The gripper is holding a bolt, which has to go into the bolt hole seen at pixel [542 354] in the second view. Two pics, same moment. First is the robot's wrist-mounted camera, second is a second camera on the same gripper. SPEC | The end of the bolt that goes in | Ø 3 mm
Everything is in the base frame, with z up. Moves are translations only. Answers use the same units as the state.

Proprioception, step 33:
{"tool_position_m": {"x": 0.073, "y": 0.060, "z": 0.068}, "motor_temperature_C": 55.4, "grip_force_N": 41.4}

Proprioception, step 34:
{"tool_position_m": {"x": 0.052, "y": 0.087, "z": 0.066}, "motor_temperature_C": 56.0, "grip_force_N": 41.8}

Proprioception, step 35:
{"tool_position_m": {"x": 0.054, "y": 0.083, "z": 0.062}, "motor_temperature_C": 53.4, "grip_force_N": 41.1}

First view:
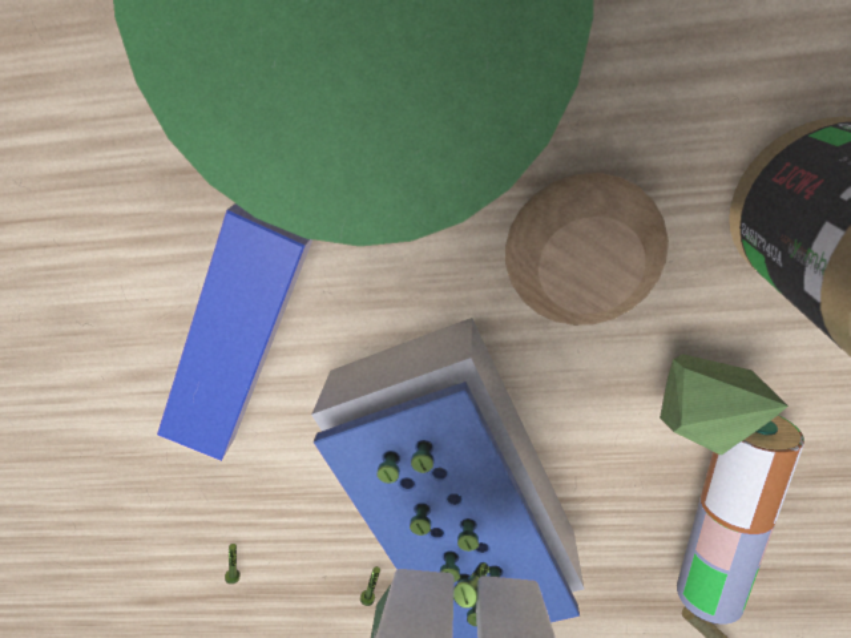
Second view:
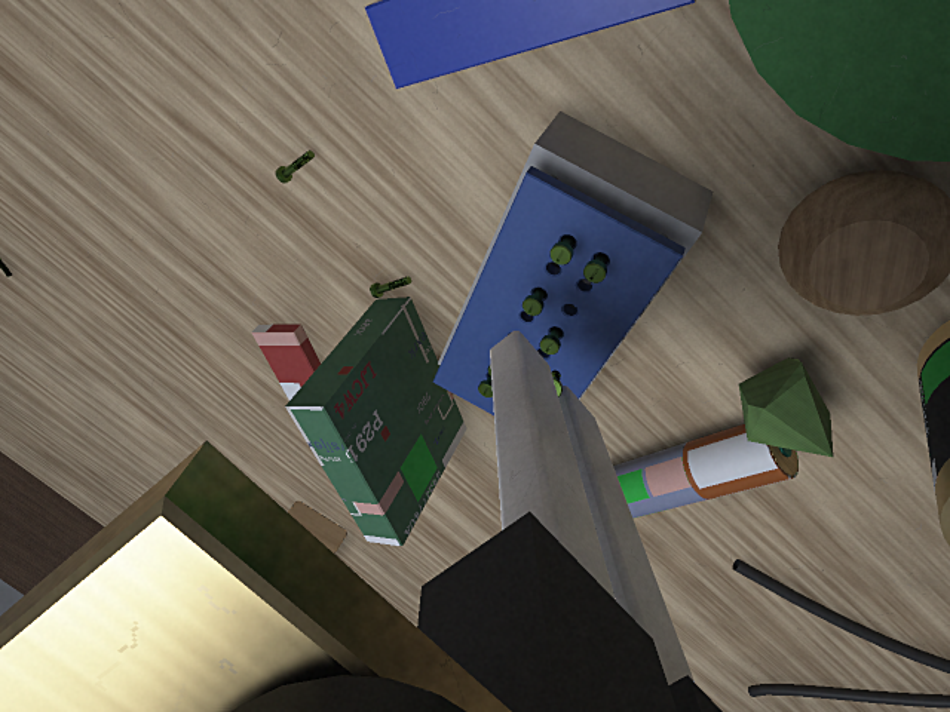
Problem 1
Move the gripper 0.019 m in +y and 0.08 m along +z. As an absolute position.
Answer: {"x": 0.054, "y": 0.102, "z": 0.142}
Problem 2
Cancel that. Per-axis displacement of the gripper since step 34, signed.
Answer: {"x": 0.002, "y": -0.004, "z": -0.004}
